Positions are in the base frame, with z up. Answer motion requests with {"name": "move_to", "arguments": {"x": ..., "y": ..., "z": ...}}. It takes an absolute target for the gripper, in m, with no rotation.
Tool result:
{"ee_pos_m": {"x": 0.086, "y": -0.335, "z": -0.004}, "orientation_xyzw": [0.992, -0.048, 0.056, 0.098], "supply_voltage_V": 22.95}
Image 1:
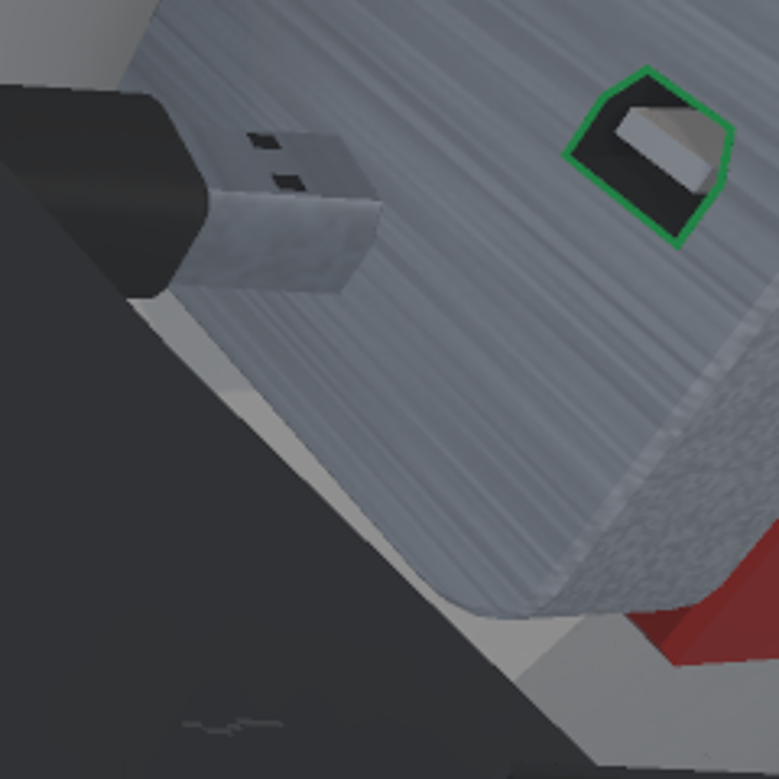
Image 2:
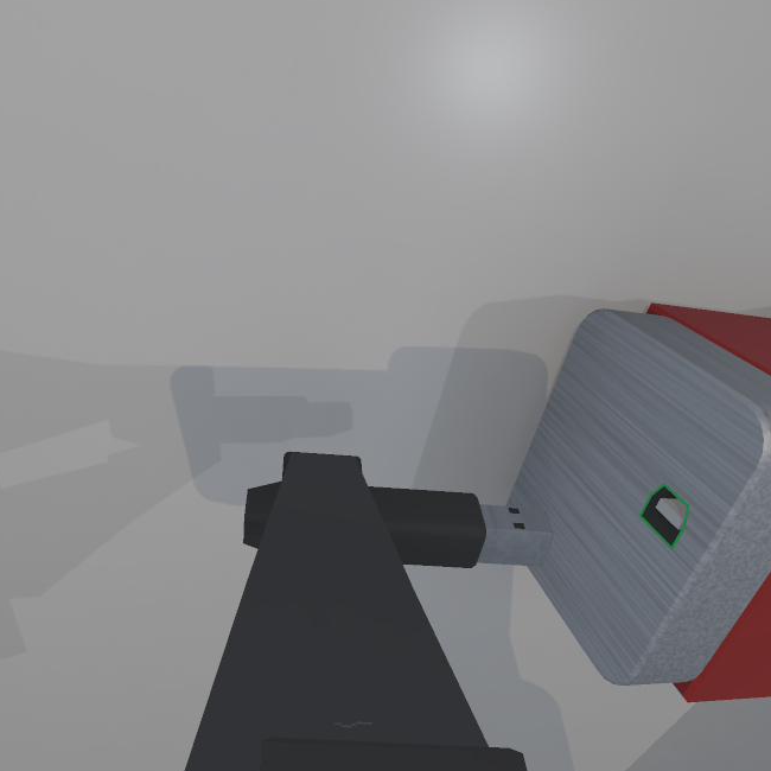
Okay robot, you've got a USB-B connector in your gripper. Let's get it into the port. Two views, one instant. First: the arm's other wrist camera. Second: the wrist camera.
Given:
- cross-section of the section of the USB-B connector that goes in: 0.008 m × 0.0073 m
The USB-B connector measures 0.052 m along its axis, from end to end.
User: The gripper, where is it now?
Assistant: {"x": 0.086, "y": -0.335, "z": -0.004}

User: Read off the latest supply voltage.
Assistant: 22.95 V

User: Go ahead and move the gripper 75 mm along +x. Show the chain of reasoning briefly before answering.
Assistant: Now at {"x": 0.086, "y": -0.335, "z": -0.004}
Move by {"x": 0.075, "y": 0.000, "z": 0.000}
x: 0.086 + 0.075 = 0.161
y: -0.335 + 0.000 = -0.335
z: -0.004 + 0.000 = -0.004
Answer: {"name": "move_to", "arguments": {"x": 0.161, "y": -0.335, "z": -0.004}}
